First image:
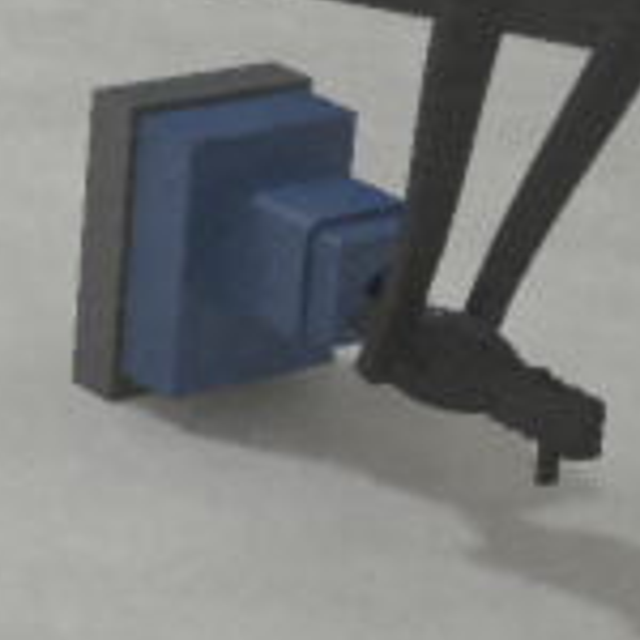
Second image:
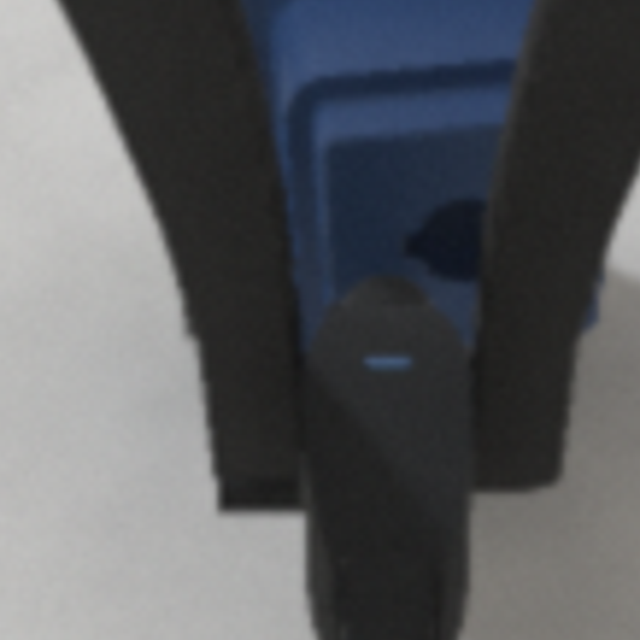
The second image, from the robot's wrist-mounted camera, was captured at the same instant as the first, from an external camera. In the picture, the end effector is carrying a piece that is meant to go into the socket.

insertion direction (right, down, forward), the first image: [-0.59, -0.30, 0.75]
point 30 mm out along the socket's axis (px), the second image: x=529, y=456
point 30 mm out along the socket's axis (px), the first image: x=499, y=342
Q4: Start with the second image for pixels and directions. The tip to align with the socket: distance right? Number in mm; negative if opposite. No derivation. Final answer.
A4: 7
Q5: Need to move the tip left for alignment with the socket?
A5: no
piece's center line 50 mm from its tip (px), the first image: x=538, y=406
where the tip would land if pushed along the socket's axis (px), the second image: x=381, y=288
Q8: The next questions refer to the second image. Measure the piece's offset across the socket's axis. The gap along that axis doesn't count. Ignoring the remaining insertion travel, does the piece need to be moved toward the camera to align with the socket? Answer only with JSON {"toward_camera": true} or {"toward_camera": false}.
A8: {"toward_camera": true}
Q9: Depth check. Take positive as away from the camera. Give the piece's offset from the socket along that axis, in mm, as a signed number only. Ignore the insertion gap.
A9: +2
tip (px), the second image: x=387, y=313
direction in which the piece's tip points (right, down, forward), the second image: [0.00, -0.58, 0.82]
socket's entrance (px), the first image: x=384, y=287
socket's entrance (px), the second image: x=464, y=242
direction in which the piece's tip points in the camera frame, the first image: [-0.50, -0.26, 0.83]
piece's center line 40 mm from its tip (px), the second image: x=387, y=613
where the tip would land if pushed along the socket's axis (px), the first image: x=353, y=312
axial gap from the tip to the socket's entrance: 4 mm
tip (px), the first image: x=367, y=319
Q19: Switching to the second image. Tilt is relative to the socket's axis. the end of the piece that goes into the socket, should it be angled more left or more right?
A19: left
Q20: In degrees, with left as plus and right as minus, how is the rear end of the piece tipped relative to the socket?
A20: +5.9°
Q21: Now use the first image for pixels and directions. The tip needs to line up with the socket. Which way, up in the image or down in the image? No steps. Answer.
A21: up
